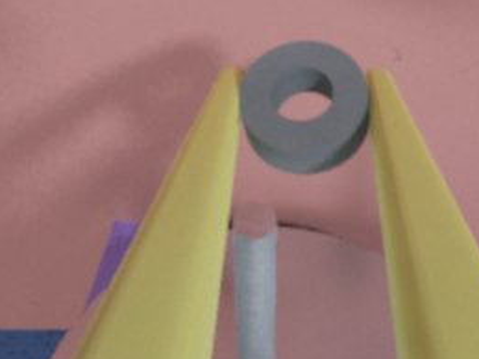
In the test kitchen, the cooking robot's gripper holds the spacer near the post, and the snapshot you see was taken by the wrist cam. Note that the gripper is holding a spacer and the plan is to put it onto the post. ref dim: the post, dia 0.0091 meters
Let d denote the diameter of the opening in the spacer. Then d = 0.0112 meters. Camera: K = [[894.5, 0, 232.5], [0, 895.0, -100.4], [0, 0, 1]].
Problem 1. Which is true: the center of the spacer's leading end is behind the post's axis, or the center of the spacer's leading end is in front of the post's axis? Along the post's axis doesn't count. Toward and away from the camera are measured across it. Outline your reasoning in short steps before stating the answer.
Leading end at [306, 118], post at [254, 220]
Gap along the axis ≈ 35.7 mm
Pushed straight on, it lands at [301, 236]
Its miss has a component of 14.6 px toward the viewer
Scale that way ≈ 4.19 px/mm
Offset = 14.6 / 4.19 = 3.5 mm
Answer: In front

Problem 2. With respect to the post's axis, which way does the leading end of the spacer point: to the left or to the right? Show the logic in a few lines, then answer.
Leading end at [306, 118]
10 mm back along its center line: [300, 86]
If it were straight, that would be at [308, 79]
The difference has a component of 8.0 px to the left
At about 5.69 px/mm, that's 8.0 / 5.69 = 1.4 mm
Its tail end leans asin(1.4 / 10) = 8° that way, so its leading end points to the right
Answer: Right

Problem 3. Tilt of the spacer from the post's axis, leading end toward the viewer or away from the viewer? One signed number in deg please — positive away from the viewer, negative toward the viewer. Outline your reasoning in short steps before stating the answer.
Leading end at [306, 118]
10 mm back along its center line: [300, 86]
If it were straight, that would be at [308, 79]
The difference has a component of 6.5 px toward the viewer
At about 4.18 px/mm, that's 6.5 / 4.18 = 1.6 mm
Its tail end leans asin(1.6 / 10) = 9° that way, so its leading end points away from the viewer
Answer: 9
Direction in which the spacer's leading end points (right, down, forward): [0.17, 0.72, 0.68]
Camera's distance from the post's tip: 19.9 cm
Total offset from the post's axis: 10.5 mm
